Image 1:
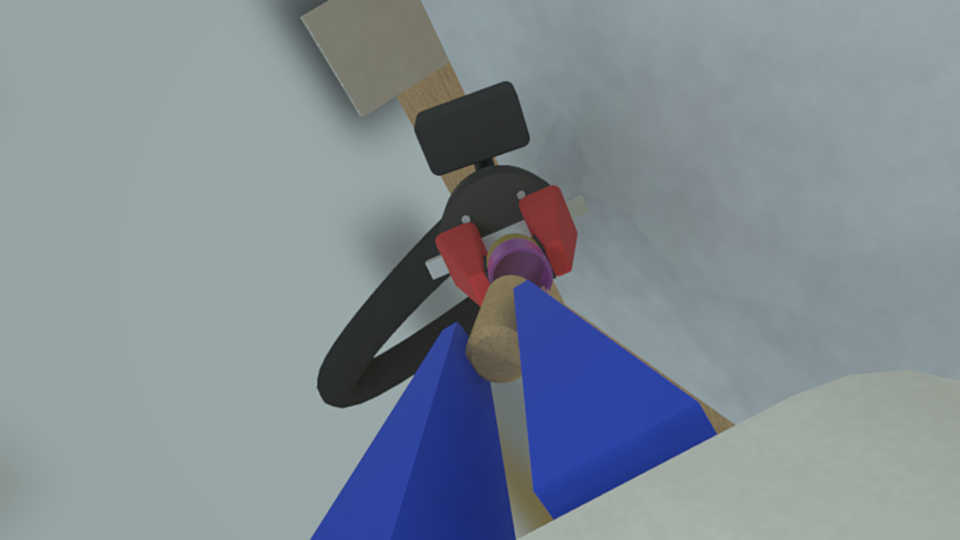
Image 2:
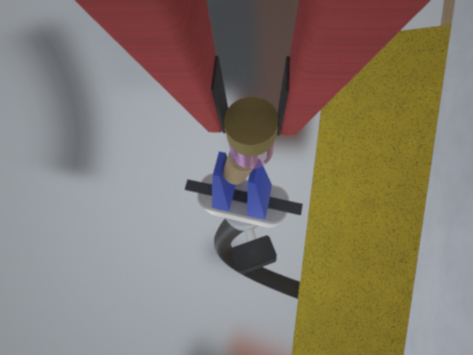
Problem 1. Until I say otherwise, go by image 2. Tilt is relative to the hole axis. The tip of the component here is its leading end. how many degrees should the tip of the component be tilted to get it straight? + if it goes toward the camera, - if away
-4°
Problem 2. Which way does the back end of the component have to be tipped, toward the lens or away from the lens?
Toward the lens
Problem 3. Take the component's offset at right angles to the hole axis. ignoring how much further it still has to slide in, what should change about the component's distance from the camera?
make it closer
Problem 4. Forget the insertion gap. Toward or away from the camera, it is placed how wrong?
Too far away from the camera
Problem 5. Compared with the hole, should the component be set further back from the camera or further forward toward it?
Further forward
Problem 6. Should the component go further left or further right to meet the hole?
right
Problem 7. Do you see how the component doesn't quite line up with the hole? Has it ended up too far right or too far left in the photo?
It's ended up too far left.
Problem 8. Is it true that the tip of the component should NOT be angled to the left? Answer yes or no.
no
